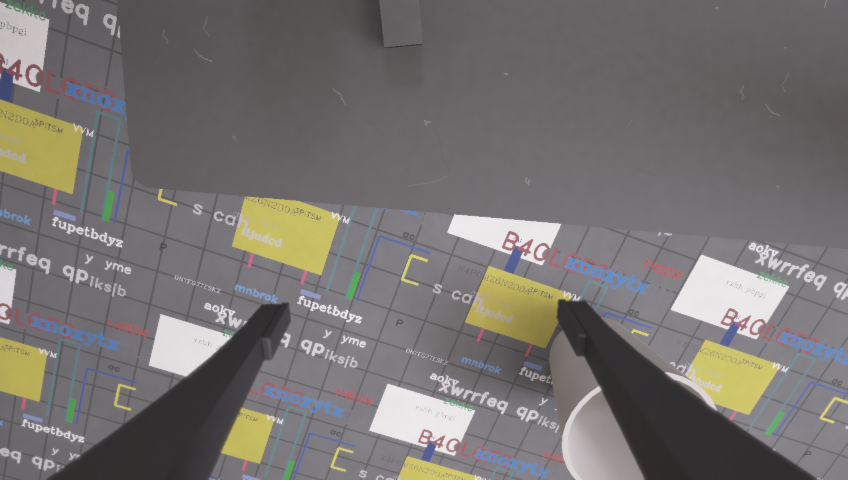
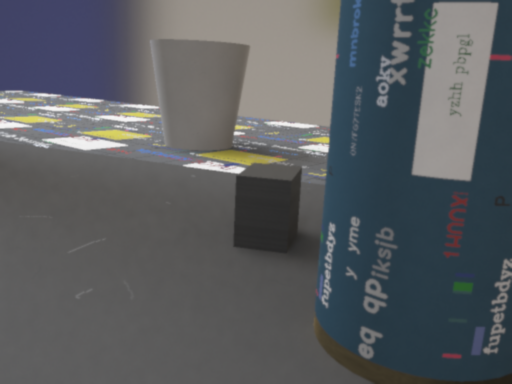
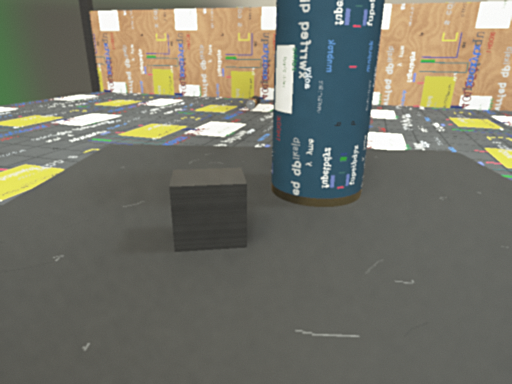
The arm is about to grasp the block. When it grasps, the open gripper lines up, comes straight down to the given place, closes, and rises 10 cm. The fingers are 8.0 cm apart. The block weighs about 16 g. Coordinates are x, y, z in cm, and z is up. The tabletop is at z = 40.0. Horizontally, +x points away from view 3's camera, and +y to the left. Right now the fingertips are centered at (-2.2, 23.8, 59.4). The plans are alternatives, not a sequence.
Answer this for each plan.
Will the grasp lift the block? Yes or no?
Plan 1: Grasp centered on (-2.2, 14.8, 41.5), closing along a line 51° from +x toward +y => No
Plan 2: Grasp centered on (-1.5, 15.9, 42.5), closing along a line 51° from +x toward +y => No
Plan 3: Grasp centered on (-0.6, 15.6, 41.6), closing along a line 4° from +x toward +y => Yes
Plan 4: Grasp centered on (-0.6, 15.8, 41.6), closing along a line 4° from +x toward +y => Yes
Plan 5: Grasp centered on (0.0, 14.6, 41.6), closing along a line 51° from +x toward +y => Yes
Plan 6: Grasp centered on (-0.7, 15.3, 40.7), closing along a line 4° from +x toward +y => Yes
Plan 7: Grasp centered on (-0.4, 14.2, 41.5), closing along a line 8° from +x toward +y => Yes
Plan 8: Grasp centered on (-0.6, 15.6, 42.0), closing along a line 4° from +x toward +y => Yes
